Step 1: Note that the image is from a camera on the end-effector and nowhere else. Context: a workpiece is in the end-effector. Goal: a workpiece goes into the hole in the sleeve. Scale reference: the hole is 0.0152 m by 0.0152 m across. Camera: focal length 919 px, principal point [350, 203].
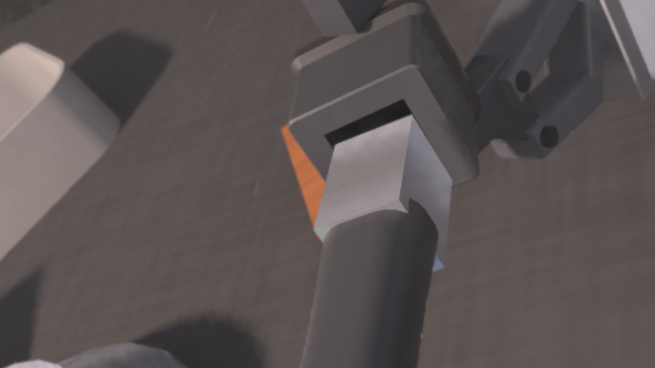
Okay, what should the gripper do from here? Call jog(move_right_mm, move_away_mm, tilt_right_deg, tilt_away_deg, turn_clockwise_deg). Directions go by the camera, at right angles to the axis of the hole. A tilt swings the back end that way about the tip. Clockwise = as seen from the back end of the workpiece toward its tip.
jog(-1.6, 6.7, 5, -3, 0)
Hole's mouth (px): [384, 150]
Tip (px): [394, 159]
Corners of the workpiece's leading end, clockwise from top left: [338, 143], [411, 114], [449, 176], [378, 201]
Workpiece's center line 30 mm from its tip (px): [370, 298]
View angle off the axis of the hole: 33.9°
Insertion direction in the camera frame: [0.05, -0.60, 0.79]
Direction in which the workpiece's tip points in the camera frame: [0.14, -0.64, 0.76]
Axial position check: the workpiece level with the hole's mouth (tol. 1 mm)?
No
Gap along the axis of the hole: 12.3 mm
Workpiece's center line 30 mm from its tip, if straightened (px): [391, 291]
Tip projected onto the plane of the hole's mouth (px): [395, 117]
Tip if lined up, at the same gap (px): [382, 194]
